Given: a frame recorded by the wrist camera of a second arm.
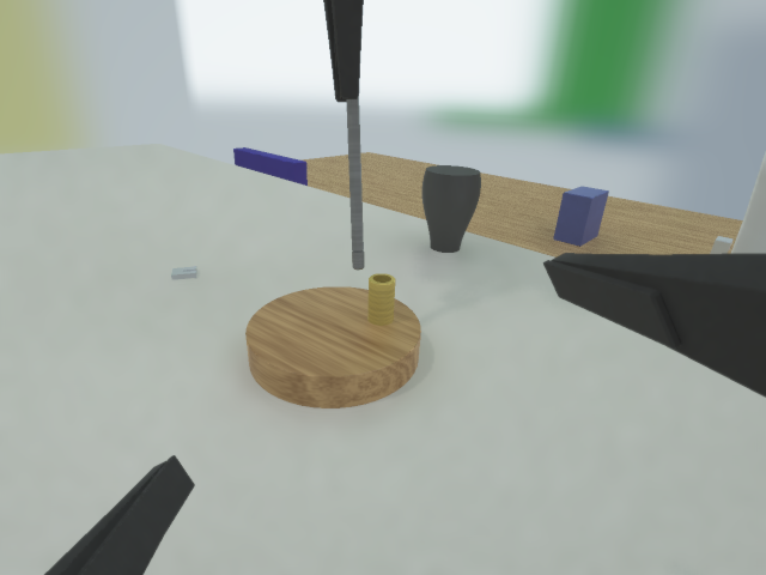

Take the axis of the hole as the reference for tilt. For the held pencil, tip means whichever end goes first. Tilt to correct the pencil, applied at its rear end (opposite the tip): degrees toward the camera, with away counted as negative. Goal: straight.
10.2°
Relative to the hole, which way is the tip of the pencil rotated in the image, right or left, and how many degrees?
Right, 3.1 degrees
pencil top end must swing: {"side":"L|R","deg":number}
{"side":"R","deg":3.1}
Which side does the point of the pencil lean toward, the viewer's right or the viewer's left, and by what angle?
The viewer's right, 3.1°
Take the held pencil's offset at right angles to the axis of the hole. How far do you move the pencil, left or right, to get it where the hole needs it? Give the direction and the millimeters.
14.7 mm right
